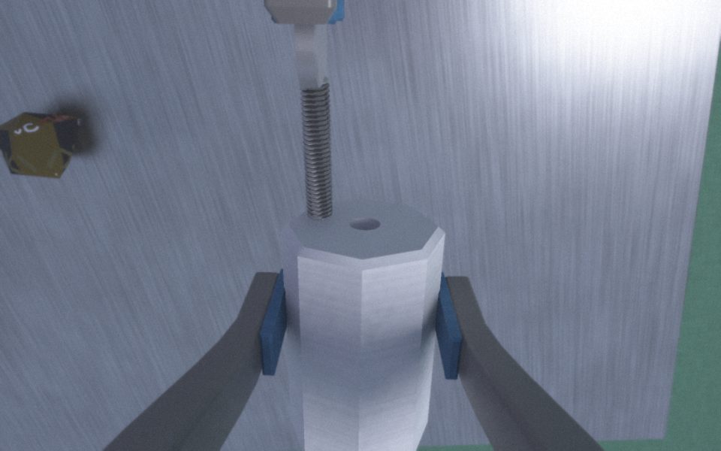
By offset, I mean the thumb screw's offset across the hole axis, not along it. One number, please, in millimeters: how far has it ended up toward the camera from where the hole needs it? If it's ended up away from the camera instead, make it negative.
-3.5 mm
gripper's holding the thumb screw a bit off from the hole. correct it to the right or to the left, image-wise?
to the right
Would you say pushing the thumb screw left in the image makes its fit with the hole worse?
Yes
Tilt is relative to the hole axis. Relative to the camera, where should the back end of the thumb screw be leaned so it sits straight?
Away from the camera
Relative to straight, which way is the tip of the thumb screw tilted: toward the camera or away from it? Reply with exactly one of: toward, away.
away
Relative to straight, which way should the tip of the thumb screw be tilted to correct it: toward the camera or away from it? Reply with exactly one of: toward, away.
toward
